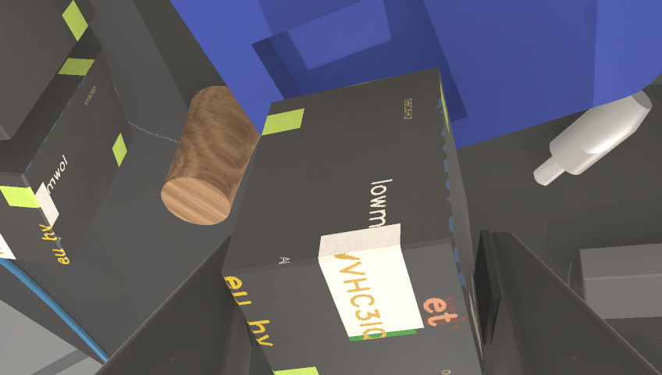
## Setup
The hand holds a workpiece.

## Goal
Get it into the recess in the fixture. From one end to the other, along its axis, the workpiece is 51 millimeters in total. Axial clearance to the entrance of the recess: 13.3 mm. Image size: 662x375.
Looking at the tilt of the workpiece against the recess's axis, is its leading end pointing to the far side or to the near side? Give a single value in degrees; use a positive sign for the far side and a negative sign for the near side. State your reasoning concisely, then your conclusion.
If it were straight, the workpiece would be seen about 41° from end-on
It's seen about 35° from end-on
Its back end leans 41 - 35 = 6° to the near side, so its leading end points to the far side
=> 6
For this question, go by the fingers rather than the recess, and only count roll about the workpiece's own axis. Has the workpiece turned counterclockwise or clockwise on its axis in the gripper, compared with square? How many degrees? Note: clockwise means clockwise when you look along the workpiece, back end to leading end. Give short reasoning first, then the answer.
Across its leading end, its midline runs from (299, 166) to (451, 138)
Square in the fingers, that would run from (296, 152) to (452, 153)
So it's rolled about 13° counterclockwise
=> 13° counterclockwise
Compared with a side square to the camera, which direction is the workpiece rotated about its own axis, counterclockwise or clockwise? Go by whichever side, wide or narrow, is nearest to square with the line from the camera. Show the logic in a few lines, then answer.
Across its leading end, its midline runs from (299, 166) to (451, 138)
Square to the camera, that would run from (296, 148) to (451, 157)
So it's rolled about 17° counterclockwise
=> Counterclockwise
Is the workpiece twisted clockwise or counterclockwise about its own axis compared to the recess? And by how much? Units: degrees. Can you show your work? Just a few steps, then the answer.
Across its leading end, its midline runs from (299, 166) to (451, 138)
Matched to the recess, that would run from (303, 174) to (448, 129)
So it's rolled about 8° clockwise
=> 8° clockwise
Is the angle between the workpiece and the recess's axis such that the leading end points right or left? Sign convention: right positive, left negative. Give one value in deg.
3
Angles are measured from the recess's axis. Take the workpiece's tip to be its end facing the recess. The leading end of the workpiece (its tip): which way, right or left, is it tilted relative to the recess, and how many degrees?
Right, 3°
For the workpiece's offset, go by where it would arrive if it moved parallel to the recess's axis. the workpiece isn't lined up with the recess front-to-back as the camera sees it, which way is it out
back, away from the camera
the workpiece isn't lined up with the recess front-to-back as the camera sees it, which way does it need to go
forward, toward the camera
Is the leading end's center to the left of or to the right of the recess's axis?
Right
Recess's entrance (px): (364, 82)
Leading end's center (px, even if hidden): (373, 153)
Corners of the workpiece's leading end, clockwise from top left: (275, 102), (436, 68), (463, 199), (321, 223)
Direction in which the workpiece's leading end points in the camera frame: [0.08, -0.61, 0.79]
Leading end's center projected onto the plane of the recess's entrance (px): (372, 115)
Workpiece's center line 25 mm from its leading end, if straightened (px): (375, 239)
